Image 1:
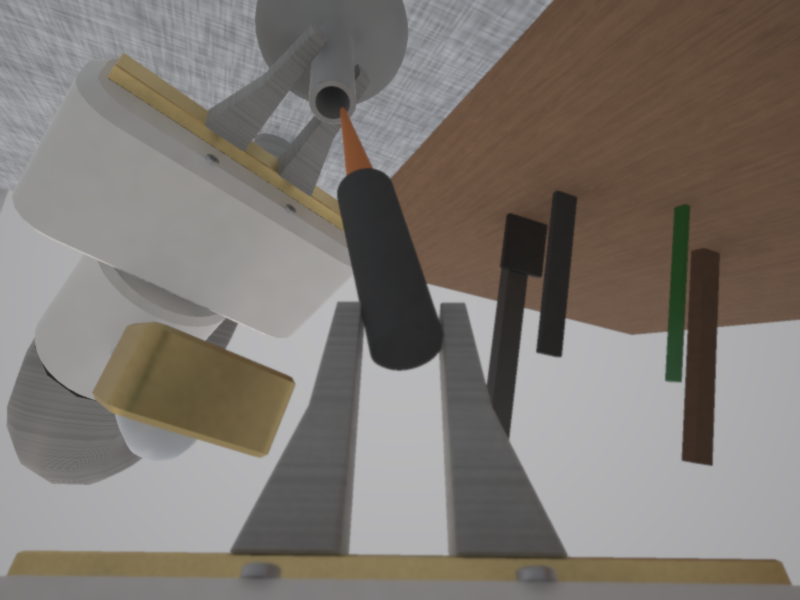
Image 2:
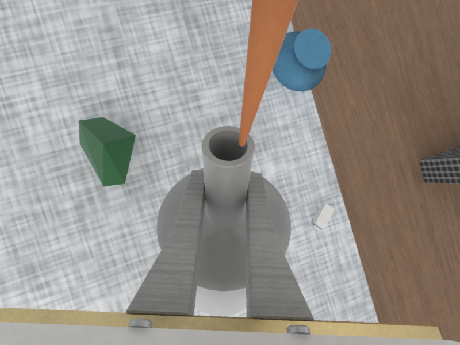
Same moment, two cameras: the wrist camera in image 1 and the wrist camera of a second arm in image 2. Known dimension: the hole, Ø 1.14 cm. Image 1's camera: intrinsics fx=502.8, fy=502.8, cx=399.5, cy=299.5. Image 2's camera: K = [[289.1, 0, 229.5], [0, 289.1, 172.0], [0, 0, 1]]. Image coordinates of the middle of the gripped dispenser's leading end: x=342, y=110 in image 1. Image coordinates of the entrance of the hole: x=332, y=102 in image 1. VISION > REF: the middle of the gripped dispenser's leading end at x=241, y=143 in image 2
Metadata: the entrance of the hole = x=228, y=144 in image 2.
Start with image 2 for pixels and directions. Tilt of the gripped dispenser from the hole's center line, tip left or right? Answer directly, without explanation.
left

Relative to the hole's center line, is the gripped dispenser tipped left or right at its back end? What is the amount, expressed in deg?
right, 5°

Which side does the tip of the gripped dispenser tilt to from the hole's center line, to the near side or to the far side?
near side

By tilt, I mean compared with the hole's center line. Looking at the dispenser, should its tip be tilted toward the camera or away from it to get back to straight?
away
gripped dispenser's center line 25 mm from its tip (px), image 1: x=353, y=150
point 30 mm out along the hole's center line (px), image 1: x=332, y=153
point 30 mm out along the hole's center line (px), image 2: x=232, y=54
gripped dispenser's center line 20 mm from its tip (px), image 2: x=254, y=86
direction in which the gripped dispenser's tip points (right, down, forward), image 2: [-0.12, 0.60, 0.79]
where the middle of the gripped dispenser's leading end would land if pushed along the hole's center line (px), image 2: x=241, y=144
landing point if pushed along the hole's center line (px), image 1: x=342, y=109
